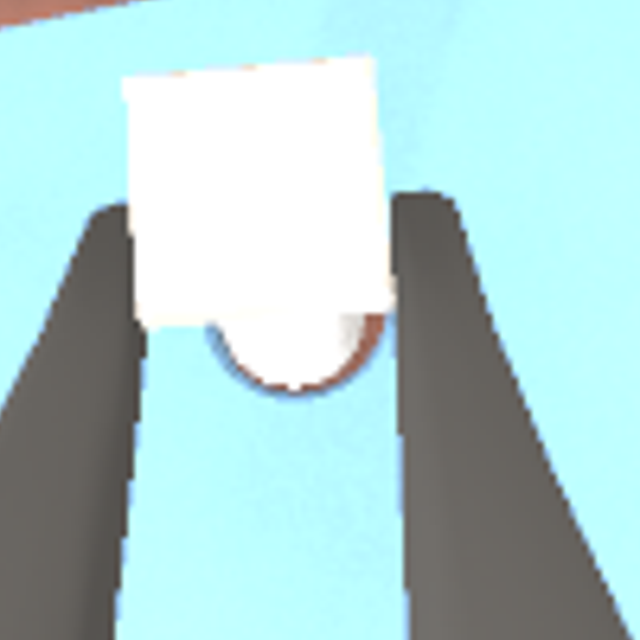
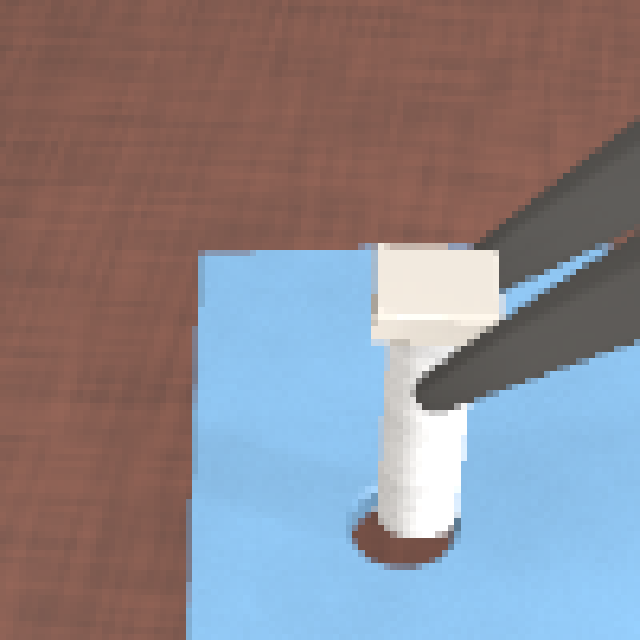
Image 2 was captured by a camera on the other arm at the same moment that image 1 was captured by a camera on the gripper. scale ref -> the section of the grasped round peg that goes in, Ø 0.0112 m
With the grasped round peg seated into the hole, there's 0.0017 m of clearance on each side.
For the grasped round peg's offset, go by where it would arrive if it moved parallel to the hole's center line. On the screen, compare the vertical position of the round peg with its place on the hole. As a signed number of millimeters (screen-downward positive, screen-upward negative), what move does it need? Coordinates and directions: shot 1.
-1.9 mm
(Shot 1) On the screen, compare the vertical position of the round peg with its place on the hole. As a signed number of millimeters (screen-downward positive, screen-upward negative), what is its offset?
+1.9 mm
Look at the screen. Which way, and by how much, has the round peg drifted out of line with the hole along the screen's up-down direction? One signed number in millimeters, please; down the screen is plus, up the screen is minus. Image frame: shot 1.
+1.9 mm
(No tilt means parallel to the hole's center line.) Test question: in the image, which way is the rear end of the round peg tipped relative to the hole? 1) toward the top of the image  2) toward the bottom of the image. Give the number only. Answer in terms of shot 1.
2
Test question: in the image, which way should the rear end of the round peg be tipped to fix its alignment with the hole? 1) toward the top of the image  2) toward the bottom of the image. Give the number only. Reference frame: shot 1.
1
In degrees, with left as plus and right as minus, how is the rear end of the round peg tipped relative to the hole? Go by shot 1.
-8.8°
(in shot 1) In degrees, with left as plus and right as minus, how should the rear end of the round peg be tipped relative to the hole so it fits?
+8.8°
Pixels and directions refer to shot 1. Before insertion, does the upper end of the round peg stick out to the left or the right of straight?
right
